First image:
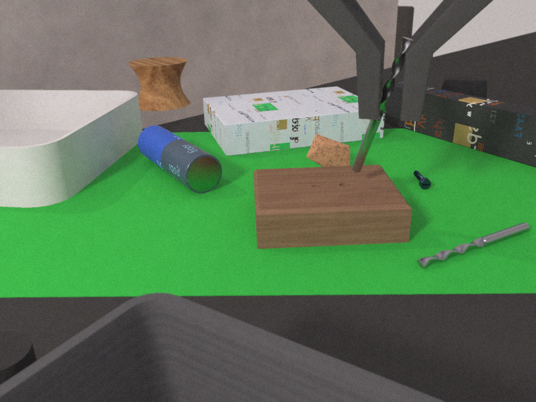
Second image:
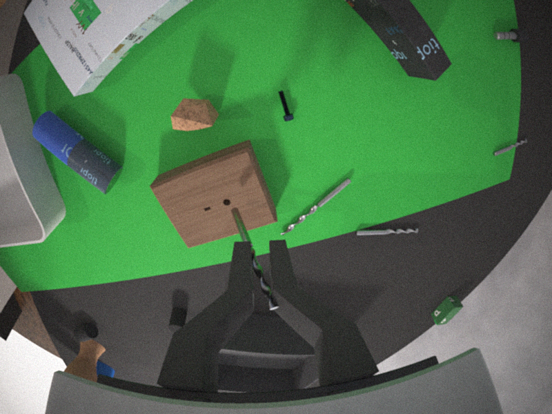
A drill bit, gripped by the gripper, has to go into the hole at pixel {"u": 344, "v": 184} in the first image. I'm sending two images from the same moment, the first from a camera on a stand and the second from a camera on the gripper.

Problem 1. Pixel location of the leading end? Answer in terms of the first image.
(355,170)
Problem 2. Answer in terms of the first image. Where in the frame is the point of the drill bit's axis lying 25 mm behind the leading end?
(375,121)
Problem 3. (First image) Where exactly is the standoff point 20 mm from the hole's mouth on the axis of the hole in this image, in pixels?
(345,141)
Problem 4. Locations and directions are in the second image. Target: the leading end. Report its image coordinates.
(234,209)
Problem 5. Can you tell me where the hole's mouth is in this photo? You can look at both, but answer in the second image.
(226,202)
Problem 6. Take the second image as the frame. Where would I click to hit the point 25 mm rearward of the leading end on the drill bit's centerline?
(247,243)
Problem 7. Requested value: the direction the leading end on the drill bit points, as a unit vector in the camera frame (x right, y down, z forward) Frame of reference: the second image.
[-0.36, -0.63, 0.69]
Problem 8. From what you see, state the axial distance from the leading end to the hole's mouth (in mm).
7.6
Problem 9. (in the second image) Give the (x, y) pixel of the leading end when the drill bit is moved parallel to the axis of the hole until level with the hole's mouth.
(235,202)
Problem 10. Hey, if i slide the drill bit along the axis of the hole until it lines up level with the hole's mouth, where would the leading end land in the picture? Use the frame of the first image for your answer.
(355,186)
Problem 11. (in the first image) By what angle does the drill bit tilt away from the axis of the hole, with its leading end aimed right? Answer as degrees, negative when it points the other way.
-16
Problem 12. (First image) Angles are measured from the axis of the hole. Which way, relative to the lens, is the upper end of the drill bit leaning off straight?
Toward the lens
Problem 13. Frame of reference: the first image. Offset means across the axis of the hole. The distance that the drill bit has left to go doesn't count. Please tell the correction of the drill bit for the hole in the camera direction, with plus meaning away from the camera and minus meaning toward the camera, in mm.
+1.0 mm
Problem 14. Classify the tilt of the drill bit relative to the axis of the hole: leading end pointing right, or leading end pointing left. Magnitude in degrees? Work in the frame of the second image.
19 degrees left
